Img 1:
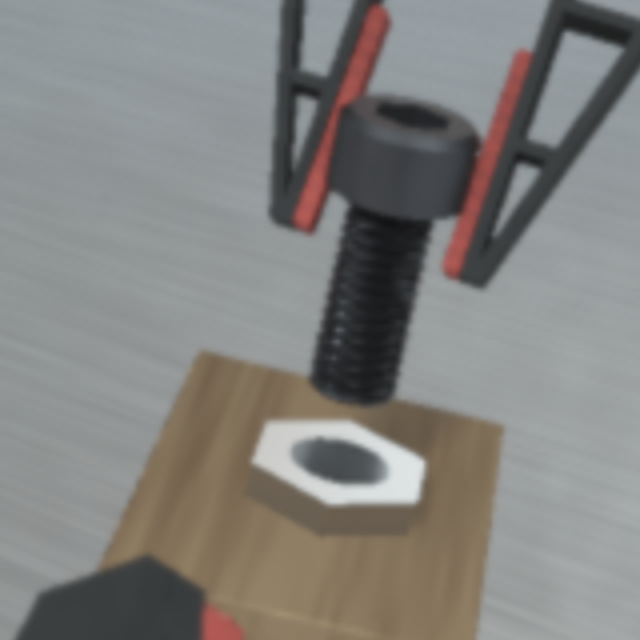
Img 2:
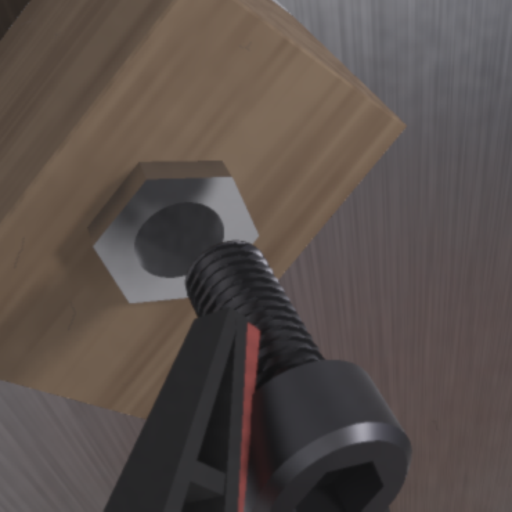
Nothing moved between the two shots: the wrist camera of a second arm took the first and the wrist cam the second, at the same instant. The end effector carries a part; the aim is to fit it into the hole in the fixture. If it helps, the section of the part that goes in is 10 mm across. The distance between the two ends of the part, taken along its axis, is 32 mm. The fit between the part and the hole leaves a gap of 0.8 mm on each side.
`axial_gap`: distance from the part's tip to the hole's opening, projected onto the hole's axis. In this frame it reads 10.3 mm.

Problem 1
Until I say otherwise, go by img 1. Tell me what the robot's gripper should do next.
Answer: Shift the part 0.8 mm right and 3.2 mm away from the camera. Then guide it straight in.
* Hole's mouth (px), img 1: (340, 461)
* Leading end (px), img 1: (351, 388)
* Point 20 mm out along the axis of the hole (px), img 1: (381, 299)
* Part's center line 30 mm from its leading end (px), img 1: (408, 133)
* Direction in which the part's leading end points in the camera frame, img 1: [-0.23, 0.94, 0.26]
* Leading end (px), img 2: (224, 272)
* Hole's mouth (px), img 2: (180, 240)
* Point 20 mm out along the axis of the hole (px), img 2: (227, 346)
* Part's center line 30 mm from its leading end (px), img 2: (330, 480)
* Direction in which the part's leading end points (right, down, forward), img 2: [-0.44, -0.48, 0.76]
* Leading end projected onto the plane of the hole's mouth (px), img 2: (200, 224)
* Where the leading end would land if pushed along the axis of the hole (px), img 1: (330, 471)
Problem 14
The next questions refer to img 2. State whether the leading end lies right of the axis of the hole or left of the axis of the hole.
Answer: Right
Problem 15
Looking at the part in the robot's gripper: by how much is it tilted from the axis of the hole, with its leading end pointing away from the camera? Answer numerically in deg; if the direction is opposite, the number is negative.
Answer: -1.3
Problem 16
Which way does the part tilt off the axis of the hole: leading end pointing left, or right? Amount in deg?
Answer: Left, 0.4°
